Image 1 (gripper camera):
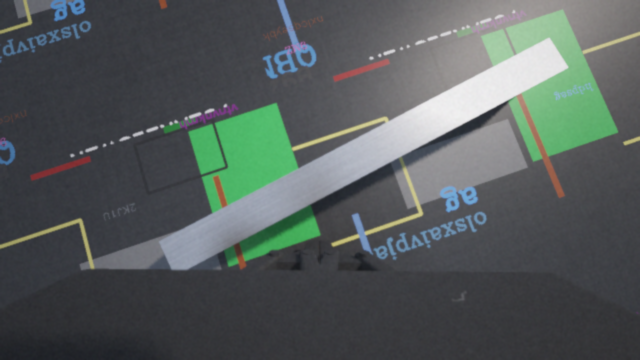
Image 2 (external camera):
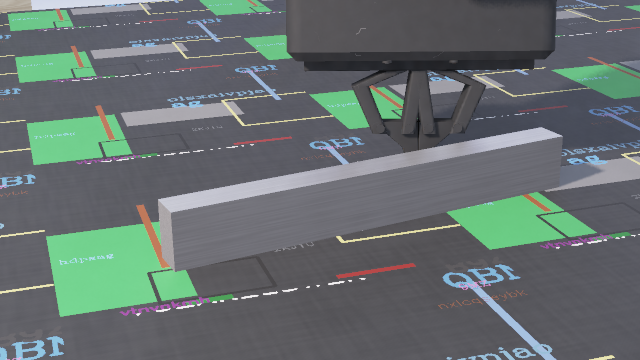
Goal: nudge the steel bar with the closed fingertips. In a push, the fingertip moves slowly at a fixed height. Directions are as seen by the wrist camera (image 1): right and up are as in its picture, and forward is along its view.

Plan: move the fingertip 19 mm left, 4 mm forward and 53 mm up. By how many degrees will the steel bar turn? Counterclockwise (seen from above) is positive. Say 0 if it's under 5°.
-21

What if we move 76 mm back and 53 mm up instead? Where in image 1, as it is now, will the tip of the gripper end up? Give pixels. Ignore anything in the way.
(318, 126)

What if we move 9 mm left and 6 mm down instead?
(302, 264)
